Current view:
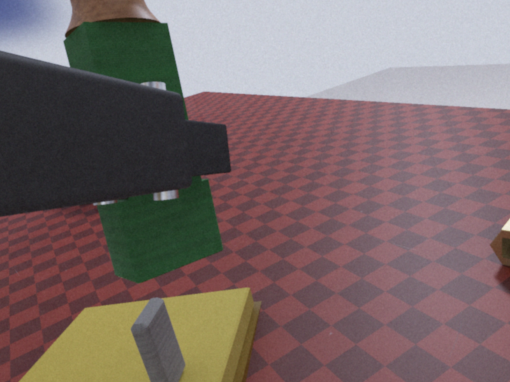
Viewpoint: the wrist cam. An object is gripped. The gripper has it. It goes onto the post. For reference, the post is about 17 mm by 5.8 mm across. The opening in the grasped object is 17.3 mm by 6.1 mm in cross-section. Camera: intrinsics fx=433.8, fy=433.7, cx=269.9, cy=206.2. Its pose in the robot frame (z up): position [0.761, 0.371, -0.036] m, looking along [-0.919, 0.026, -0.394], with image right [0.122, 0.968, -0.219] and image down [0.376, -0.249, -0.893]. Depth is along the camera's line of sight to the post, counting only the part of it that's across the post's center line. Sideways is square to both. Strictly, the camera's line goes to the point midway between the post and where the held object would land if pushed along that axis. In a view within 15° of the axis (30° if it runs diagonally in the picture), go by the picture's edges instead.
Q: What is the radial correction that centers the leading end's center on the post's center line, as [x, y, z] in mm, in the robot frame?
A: [-4.0, -12.7, -0.1]
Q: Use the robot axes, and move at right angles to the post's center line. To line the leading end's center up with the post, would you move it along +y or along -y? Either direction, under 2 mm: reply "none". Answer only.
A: -y
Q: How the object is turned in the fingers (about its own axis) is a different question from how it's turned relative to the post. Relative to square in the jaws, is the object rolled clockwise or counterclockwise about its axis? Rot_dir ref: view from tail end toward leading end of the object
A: Clockwise
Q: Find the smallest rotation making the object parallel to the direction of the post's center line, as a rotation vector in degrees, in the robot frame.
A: [2, 9, 0]
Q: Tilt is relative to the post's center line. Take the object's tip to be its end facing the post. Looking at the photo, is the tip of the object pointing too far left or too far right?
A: It's pointing too far left.
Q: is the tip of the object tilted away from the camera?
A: no
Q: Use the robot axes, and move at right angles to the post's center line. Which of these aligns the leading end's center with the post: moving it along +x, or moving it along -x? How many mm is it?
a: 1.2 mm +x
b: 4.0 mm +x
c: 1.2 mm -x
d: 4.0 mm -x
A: d
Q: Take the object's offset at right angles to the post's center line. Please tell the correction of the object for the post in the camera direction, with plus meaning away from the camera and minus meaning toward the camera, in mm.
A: +7.4 mm
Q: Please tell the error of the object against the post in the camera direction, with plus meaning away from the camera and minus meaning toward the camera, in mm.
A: -7.4 mm
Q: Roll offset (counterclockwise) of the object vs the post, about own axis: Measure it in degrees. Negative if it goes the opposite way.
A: -40
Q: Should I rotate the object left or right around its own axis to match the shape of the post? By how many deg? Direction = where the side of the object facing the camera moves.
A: Right, 40°
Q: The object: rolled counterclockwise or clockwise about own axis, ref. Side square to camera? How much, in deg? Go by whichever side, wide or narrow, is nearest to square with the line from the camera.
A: Counterclockwise, 25°
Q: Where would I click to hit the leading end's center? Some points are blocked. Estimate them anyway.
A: (170, 262)
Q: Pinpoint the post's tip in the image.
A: (146, 310)
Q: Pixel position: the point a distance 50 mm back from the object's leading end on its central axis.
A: (129, 89)
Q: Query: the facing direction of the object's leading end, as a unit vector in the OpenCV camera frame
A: [0.18, 0.97, 0.18]
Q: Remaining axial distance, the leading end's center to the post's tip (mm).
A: 15.5 mm
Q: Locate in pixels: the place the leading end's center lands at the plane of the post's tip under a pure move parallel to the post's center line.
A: (185, 307)
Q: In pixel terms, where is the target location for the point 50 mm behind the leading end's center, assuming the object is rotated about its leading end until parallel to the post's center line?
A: (114, 90)
